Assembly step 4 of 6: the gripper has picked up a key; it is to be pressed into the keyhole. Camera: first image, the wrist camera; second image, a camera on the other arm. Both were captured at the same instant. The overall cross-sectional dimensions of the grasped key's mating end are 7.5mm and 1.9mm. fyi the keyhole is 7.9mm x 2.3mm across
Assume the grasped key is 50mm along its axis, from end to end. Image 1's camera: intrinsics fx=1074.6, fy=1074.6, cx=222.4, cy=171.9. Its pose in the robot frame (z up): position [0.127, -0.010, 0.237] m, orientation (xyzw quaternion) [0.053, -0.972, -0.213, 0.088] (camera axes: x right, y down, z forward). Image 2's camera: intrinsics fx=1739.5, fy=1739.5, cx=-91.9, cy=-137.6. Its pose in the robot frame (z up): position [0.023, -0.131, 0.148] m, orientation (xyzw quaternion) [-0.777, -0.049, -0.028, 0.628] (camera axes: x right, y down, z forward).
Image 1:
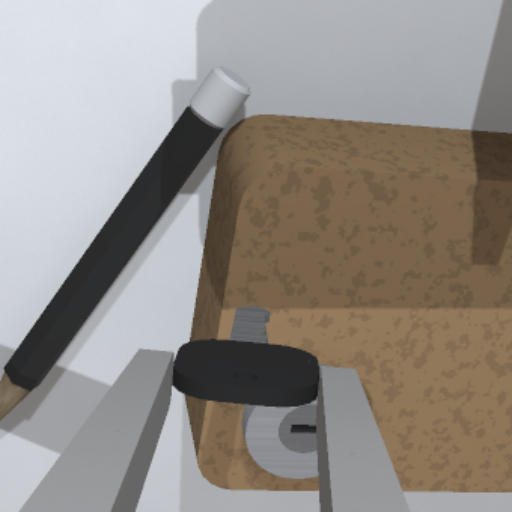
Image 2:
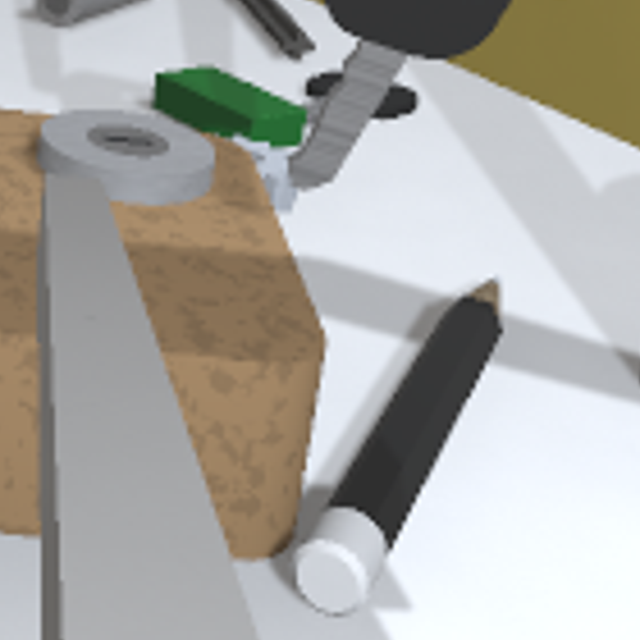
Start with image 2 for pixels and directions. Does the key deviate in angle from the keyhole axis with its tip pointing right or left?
left
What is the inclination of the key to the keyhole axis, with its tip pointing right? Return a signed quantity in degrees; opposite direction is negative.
-17
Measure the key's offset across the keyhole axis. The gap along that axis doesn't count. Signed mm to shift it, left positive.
25.8 mm
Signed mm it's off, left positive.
-25.8 mm
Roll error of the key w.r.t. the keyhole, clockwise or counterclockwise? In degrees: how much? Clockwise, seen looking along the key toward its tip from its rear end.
counterclockwise, 3 deg
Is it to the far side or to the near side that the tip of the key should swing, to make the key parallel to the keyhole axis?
near side
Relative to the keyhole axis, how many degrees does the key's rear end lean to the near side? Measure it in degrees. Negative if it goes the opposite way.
+14
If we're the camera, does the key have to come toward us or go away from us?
away from us
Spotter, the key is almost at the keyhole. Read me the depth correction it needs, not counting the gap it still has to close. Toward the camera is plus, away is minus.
-32.3 mm
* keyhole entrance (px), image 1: (307, 429)
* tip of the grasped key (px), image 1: (255, 311)
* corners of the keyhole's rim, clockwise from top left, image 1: (291, 424), (325, 425), (323, 433), (290, 432)
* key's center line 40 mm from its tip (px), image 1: (246, 375)
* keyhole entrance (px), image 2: (127, 140)
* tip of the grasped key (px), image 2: (297, 184)
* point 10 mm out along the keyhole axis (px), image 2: (135, 82)
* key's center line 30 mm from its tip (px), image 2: (396, 18)
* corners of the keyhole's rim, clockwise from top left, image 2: (103, 135), (151, 140), (152, 146), (104, 140)
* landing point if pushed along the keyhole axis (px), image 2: (287, 249)
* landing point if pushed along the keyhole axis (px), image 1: (246, 285)
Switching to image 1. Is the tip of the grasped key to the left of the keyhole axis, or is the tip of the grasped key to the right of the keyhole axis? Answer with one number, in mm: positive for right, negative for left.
-2.6
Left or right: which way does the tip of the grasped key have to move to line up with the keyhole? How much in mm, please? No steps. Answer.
right, 2.6 mm
